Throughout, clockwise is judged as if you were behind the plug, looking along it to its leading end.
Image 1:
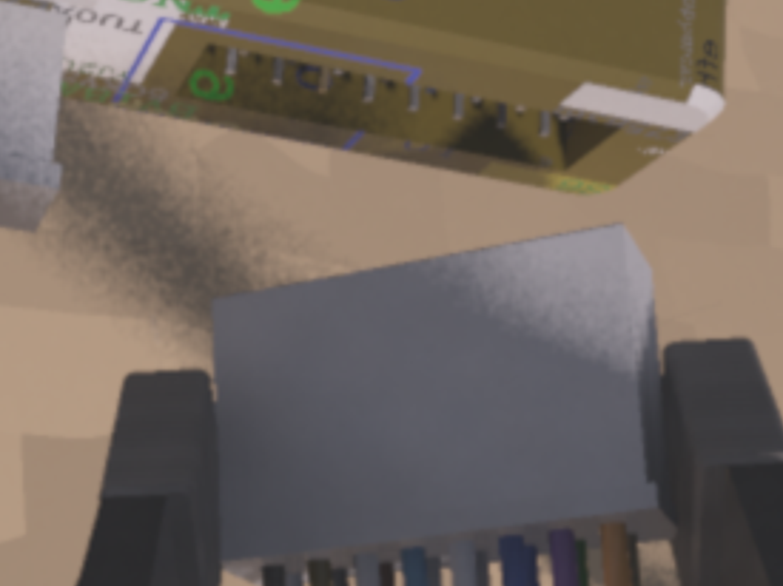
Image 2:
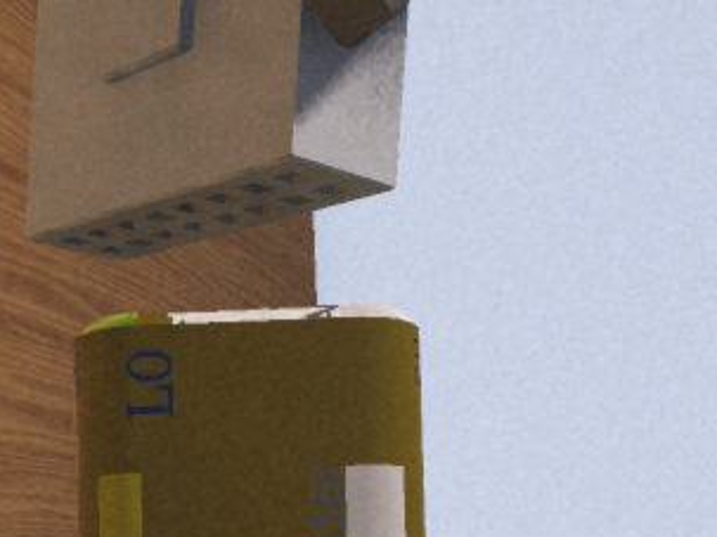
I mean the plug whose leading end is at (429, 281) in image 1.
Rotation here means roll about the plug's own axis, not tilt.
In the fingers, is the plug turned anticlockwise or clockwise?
Anticlockwise
